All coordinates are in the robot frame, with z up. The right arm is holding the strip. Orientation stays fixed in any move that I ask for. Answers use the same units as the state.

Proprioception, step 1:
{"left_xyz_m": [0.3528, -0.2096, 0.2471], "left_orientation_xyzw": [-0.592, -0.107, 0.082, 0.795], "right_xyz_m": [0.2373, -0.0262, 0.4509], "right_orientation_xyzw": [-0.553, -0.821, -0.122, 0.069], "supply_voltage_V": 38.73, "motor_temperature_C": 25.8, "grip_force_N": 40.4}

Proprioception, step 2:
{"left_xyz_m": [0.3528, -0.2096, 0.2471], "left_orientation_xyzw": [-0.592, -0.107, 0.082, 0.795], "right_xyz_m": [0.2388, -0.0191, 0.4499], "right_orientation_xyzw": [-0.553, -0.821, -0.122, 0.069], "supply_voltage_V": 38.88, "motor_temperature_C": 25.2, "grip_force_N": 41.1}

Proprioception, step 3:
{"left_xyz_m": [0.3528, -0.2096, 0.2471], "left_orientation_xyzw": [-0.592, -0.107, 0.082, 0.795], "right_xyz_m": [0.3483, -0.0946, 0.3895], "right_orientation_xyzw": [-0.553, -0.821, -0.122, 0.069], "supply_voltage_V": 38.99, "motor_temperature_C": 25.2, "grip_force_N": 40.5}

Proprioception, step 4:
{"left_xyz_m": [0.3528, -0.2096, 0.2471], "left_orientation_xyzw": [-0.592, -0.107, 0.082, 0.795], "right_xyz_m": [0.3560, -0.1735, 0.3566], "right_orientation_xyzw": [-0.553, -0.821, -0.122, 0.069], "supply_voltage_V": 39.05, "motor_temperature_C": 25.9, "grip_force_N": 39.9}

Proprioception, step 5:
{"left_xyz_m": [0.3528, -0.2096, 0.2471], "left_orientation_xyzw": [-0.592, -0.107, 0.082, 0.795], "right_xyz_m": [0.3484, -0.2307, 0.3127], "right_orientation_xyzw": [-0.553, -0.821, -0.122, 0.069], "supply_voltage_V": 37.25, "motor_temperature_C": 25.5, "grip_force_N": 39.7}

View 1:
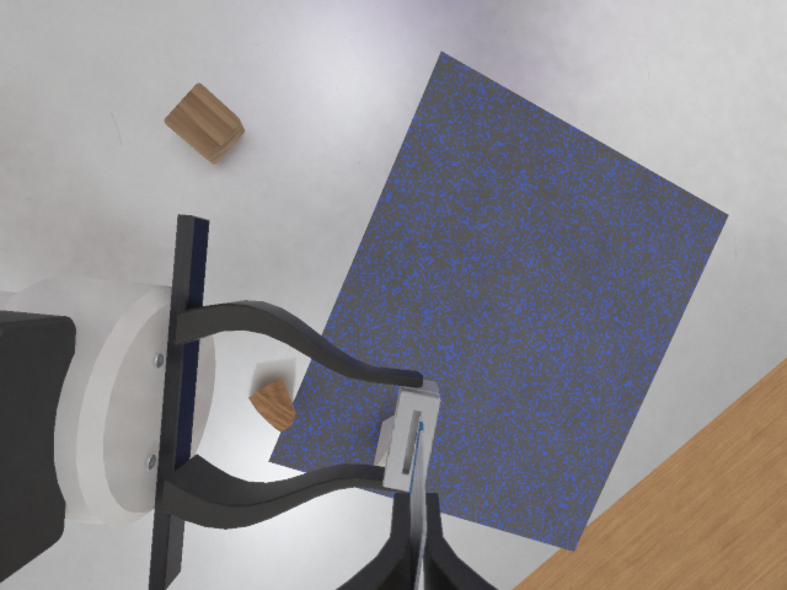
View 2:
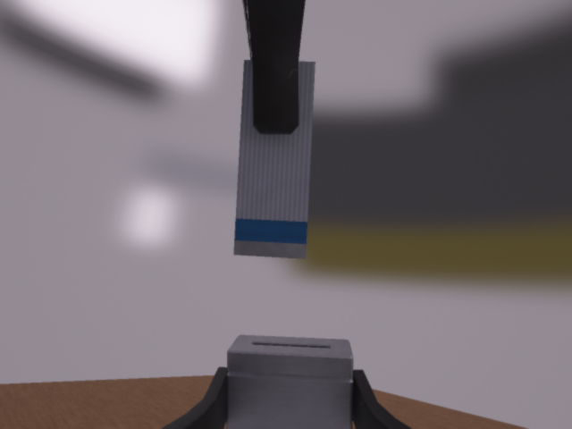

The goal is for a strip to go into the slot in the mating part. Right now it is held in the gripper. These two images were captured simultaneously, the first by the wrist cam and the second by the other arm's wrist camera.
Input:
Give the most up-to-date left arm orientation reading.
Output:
[-0.592, -0.107, 0.082, 0.795]
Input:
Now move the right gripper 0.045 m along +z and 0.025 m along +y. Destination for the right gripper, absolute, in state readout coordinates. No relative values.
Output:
[0.3484, -0.2057, 0.3577]
